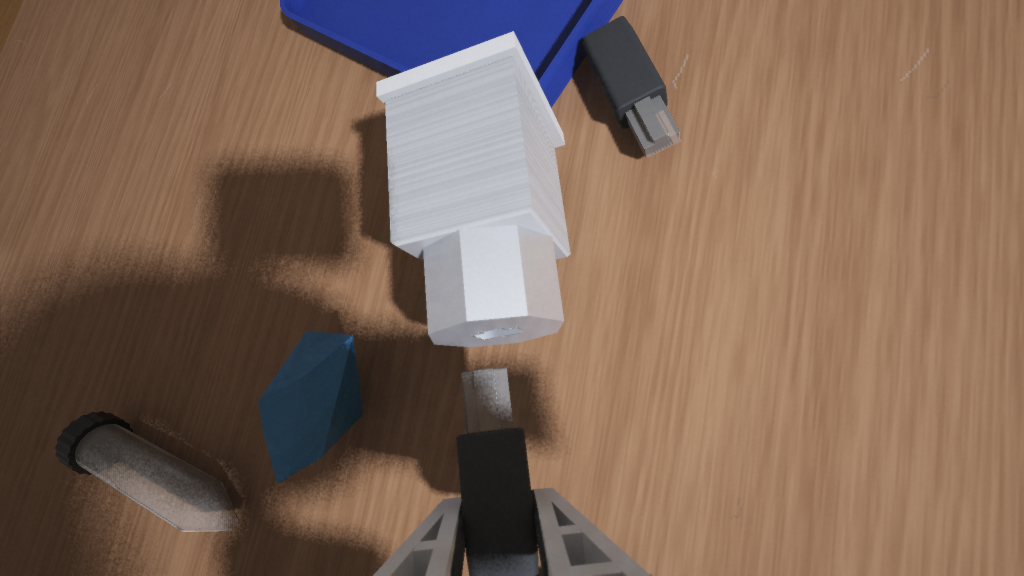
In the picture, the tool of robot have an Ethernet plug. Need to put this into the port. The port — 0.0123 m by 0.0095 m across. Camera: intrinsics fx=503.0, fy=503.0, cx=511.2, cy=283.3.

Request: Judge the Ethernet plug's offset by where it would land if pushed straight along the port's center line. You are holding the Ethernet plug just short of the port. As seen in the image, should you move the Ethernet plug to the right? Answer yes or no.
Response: Yes
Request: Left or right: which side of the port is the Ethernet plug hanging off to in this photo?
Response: left
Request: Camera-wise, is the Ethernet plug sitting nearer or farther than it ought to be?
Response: nearer
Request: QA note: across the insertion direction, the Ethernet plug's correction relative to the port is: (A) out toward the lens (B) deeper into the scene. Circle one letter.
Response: B
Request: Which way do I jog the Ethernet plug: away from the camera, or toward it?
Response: away
